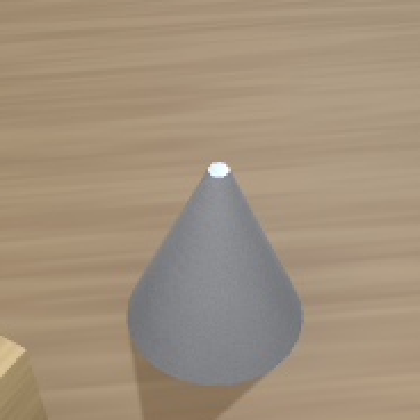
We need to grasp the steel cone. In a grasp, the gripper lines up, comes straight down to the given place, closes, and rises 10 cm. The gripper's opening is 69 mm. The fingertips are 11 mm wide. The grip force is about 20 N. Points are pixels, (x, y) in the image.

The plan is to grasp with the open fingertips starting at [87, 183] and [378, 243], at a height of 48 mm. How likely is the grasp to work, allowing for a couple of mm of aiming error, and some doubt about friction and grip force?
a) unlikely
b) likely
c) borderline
c
